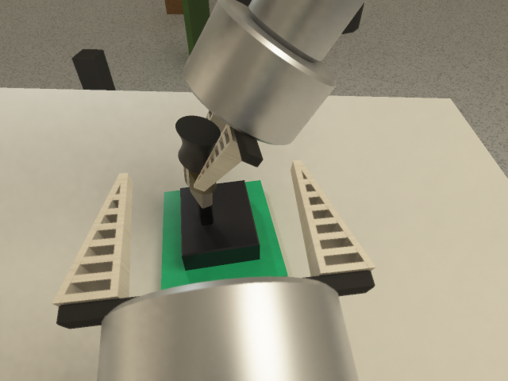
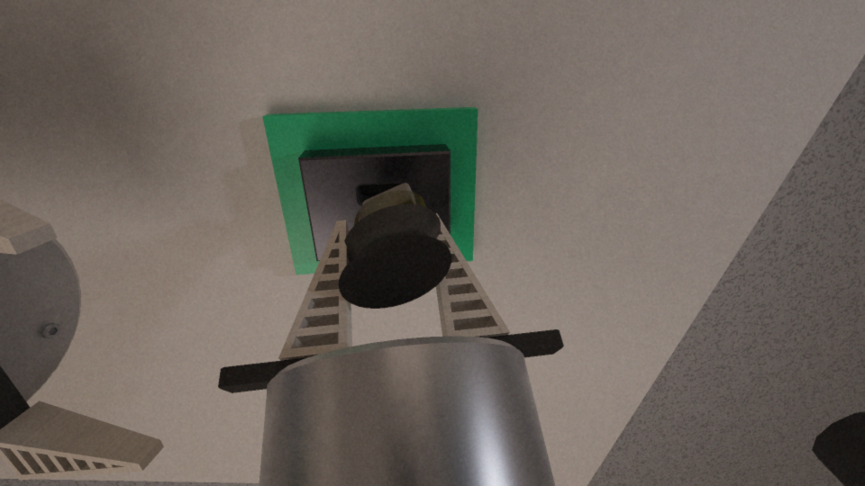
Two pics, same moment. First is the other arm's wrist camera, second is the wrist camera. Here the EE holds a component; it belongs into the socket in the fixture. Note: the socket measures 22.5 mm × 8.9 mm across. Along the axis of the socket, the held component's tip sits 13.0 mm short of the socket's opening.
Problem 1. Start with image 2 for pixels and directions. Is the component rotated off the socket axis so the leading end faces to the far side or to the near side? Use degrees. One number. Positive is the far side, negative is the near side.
-5.0

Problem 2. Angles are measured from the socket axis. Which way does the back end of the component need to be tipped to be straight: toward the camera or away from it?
The back end needs to be tipped toward the camera.

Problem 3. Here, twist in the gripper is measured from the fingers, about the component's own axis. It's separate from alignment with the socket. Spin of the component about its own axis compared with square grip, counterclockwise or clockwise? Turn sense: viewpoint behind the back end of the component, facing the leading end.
Counterclockwise

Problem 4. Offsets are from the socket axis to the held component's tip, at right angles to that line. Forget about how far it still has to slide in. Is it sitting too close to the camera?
Yes

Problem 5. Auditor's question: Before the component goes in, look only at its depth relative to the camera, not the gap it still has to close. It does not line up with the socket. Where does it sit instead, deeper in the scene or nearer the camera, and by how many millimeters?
Nearer the camera, 2 mm

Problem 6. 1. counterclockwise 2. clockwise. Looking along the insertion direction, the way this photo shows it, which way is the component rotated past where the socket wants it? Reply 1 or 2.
1

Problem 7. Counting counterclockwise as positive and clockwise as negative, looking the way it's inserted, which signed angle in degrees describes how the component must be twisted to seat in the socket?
-21.9°
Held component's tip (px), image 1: (200, 198)
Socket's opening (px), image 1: (205, 213)
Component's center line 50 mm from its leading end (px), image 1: (198, 137)
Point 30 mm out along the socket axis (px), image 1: (201, 181)
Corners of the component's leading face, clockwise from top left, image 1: (189, 191), (199, 188), (212, 205), (202, 208)
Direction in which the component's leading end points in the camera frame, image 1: [-0.07, 0.76, 0.65]
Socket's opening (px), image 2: (382, 194)
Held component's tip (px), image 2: (388, 199)
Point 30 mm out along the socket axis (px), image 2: (383, 218)
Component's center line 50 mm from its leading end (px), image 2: (394, 264)
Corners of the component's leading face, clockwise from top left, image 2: (362, 201), (406, 181), (413, 196), (370, 215)
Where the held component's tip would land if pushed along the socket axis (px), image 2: (387, 189)
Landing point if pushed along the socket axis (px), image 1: (203, 211)
